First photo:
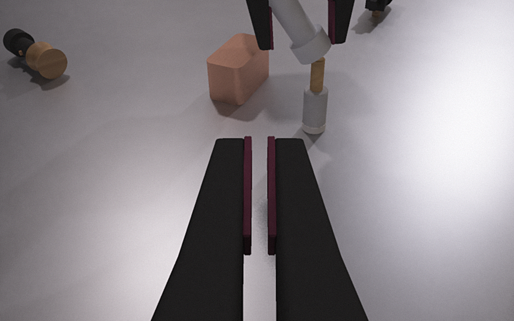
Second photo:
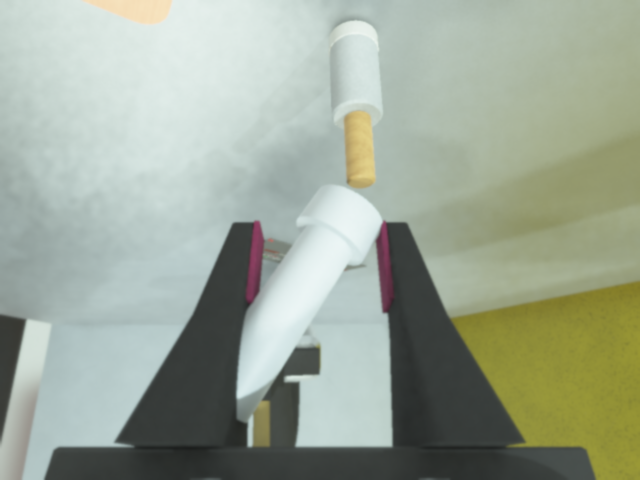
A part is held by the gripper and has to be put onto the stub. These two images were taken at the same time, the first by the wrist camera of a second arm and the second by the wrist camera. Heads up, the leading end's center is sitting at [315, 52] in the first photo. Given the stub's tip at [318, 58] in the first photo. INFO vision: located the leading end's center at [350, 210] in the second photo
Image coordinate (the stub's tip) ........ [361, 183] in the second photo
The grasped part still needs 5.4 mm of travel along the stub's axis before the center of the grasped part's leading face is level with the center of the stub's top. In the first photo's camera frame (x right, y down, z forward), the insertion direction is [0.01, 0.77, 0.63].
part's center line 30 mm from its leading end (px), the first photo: [283, 4]
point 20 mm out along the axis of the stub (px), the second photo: [365, 261]
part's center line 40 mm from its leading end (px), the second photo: [257, 347]
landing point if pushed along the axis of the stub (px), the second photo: [349, 190]
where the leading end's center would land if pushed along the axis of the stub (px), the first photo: [315, 62]

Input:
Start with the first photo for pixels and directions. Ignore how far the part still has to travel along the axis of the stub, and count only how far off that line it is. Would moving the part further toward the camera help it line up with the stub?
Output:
No

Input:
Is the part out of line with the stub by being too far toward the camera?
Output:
Yes

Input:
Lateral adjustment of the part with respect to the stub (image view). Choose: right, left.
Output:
Right

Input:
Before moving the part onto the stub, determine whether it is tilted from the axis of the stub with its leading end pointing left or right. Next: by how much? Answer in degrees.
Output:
right, 33.5°

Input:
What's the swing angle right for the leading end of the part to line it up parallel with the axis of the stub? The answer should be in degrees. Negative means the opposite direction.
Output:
-33.5

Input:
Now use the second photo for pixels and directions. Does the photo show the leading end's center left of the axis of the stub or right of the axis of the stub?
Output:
left

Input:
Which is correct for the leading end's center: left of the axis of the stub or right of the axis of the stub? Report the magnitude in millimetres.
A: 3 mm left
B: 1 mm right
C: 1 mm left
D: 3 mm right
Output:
A
